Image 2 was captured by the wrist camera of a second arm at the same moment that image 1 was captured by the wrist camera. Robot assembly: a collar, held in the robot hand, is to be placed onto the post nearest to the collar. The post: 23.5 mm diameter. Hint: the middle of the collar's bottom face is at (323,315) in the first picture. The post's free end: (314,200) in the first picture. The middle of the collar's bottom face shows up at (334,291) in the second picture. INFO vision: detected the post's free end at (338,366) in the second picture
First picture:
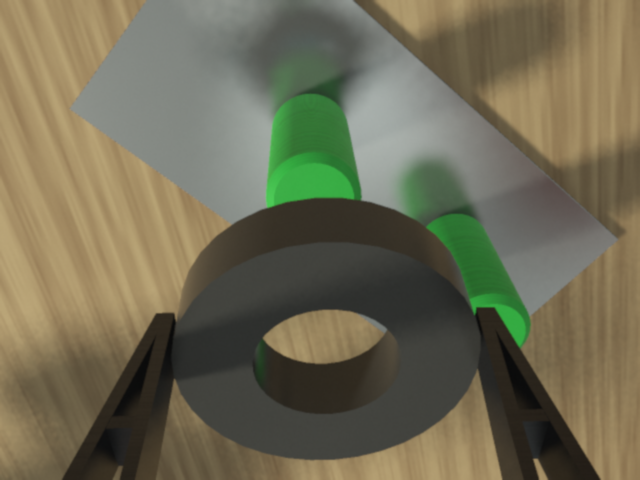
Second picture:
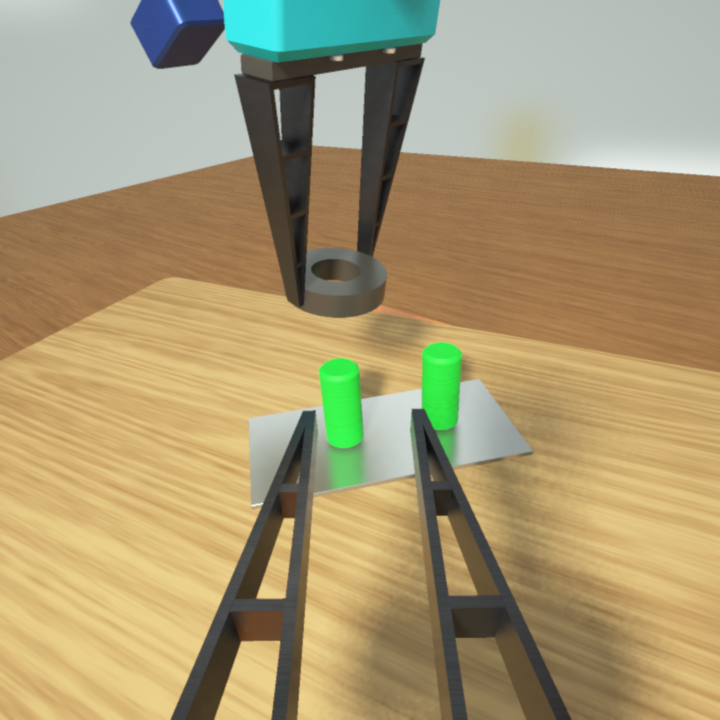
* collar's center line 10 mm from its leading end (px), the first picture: (326,354)
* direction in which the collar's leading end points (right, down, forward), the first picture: [-0.04, -0.60, 0.80]
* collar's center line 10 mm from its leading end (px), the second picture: (335,274)
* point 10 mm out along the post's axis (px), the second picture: (337,352)
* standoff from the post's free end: 47.2 mm
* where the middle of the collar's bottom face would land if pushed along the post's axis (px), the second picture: (341,367)
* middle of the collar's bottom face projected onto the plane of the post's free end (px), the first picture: (316,206)
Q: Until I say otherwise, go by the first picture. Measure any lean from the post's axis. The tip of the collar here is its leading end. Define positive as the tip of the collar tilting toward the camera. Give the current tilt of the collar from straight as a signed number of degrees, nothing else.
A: 9
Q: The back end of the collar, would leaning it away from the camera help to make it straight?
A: No
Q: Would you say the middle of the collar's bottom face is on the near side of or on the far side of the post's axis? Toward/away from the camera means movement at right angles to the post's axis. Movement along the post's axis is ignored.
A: far side
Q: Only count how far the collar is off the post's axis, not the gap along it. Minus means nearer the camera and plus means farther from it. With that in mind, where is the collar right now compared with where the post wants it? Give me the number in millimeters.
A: +1.7 mm
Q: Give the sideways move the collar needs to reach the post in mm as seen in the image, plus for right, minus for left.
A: -0.6 mm
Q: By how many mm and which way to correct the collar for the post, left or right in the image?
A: 0.6 mm left
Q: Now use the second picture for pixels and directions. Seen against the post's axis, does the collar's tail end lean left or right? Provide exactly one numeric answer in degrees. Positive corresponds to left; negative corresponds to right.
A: -7
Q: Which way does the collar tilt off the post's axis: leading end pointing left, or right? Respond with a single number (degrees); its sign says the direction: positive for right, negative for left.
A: -7
